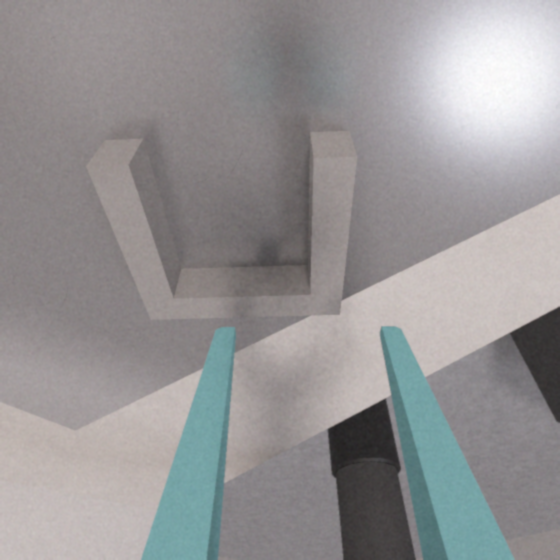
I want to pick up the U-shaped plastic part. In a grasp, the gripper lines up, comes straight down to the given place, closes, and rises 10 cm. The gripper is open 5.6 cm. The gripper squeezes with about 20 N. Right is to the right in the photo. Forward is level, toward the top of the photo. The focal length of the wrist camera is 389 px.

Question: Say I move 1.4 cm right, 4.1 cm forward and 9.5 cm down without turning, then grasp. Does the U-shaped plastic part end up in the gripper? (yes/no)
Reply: no

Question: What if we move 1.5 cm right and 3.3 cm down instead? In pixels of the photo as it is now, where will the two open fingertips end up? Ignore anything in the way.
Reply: (275, 271) and (400, 270)

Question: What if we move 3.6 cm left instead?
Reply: (141, 330) and (286, 329)
